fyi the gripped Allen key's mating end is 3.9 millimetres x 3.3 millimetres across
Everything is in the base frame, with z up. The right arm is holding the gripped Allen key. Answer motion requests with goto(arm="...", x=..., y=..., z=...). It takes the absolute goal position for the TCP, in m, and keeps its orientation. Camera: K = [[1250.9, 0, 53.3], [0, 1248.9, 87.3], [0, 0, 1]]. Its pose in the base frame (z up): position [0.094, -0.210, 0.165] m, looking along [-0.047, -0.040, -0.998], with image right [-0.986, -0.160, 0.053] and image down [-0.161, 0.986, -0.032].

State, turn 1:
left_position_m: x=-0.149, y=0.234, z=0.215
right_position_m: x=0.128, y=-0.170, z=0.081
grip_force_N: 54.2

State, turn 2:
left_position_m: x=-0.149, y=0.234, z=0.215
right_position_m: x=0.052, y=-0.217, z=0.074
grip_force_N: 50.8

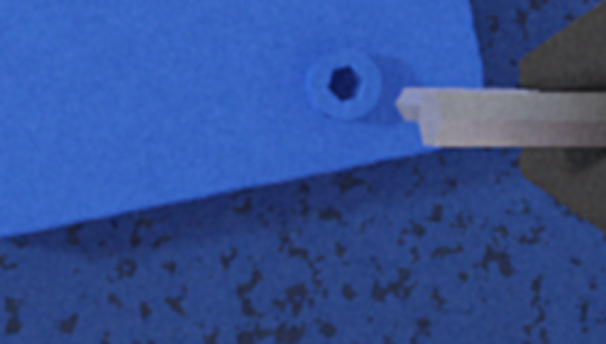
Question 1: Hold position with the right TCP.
goto(arm="right", x=0.052, y=-0.217, z=0.074)

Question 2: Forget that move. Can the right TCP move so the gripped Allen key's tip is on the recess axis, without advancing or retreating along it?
goto(arm="right", x=0.051, y=-0.220, z=0.074)
